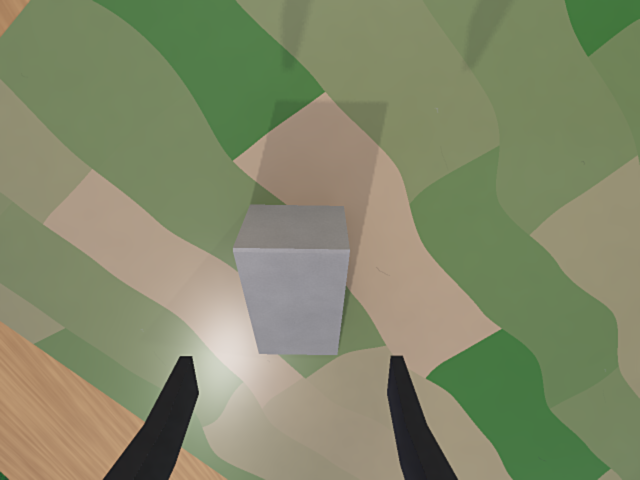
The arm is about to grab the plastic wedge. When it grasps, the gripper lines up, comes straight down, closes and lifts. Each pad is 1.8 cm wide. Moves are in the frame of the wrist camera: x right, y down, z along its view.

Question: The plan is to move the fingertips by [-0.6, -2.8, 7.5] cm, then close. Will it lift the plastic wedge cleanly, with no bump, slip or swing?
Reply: Yes.

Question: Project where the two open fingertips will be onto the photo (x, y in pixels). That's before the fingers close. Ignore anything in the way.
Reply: [226, 278] and [354, 278]
